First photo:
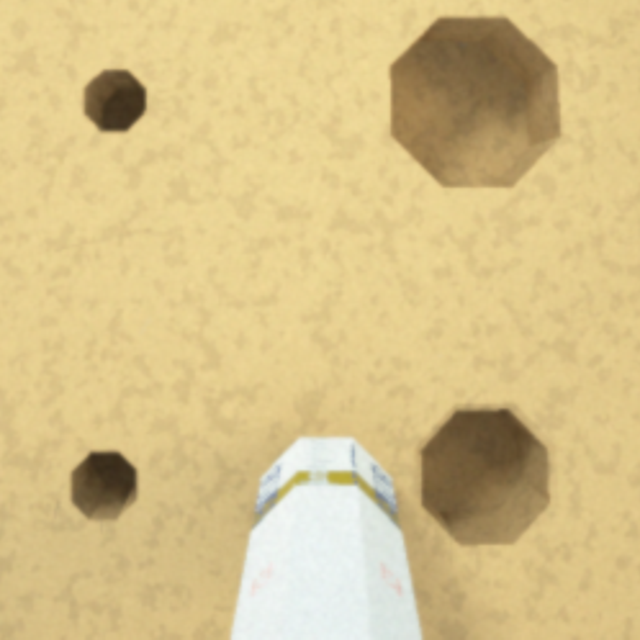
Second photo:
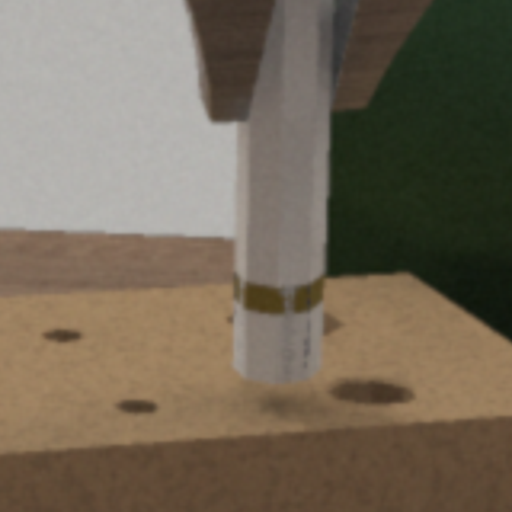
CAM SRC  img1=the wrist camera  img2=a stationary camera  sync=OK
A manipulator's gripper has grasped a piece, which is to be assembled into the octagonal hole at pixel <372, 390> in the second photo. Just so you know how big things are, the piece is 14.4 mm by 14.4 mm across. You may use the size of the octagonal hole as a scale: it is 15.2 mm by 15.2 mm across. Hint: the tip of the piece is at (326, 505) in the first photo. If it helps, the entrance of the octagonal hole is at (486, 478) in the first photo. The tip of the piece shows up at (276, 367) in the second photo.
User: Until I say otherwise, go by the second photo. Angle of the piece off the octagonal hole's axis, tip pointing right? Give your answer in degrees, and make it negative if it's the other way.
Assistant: +1
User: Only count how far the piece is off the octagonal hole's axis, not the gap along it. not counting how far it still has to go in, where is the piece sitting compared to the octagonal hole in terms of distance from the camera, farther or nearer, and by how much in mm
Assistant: nearer, 8.5 mm
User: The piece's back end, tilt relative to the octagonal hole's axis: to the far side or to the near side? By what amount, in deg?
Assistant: 6° to the near side
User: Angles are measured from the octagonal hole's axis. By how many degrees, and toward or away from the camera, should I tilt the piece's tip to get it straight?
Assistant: 6 degrees, toward the camera.
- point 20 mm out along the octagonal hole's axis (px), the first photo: (525, 519)
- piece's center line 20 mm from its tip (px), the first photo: (326, 574)
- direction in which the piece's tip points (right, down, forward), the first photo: [0.00, 0.10, 1.00]
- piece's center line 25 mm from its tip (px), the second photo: (280, 228)
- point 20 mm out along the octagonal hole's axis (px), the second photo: (380, 278)
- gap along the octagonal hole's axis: 5.8 mm
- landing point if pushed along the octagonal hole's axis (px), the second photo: (275, 399)
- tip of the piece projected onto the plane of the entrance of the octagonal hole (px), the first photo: (323, 493)
